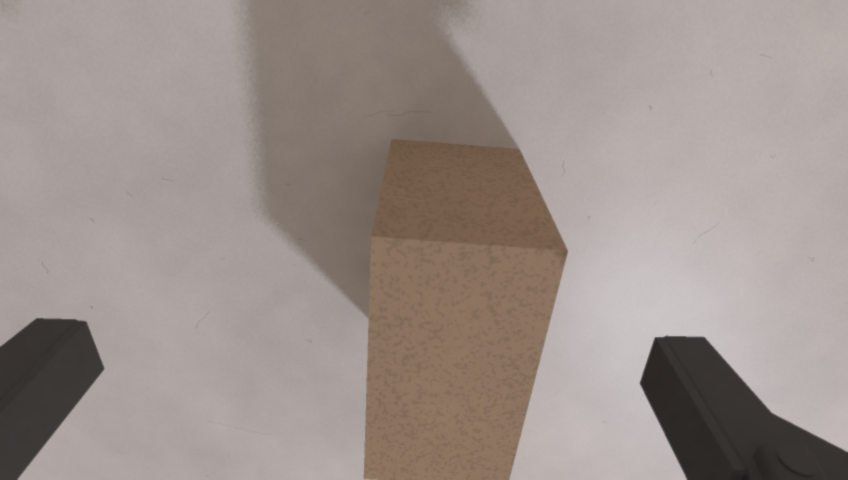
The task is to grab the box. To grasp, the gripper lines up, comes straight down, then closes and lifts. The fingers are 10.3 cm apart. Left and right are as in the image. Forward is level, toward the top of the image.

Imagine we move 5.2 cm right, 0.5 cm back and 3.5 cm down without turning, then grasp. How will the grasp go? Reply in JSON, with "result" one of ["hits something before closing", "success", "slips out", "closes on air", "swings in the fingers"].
{"result": "hits something before closing"}
